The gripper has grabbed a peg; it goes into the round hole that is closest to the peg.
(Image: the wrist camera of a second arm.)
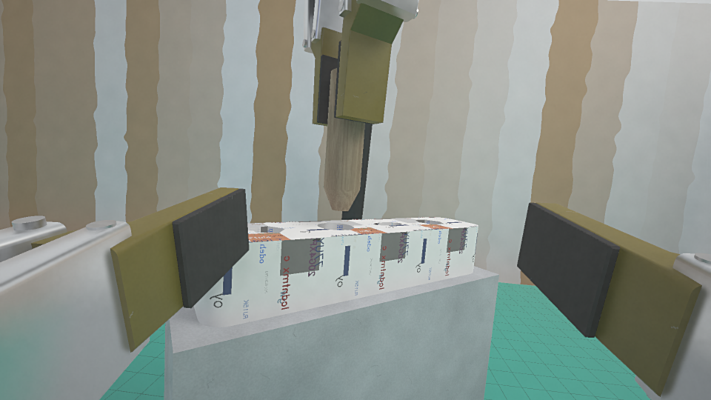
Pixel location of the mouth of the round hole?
[335, 226]

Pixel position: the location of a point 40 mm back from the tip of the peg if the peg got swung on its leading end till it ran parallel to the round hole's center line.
[345, 137]

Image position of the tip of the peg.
[340, 210]

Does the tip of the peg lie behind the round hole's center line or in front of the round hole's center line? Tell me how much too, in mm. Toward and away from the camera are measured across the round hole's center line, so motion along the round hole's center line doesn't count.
Can't tell exactly from this view: probably between 6.0 mm in front and 7.0 mm behind. A closer look or another angle would help.

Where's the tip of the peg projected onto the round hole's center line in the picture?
[337, 210]

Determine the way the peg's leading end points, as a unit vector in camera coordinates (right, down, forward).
[-0.08, 0.99, 0.09]

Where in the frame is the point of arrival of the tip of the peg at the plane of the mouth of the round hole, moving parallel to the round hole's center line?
[339, 226]

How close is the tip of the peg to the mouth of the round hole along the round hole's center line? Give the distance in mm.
9.2 mm

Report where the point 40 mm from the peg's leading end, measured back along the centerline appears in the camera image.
[345, 137]

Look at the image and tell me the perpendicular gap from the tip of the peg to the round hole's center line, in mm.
2.0 mm
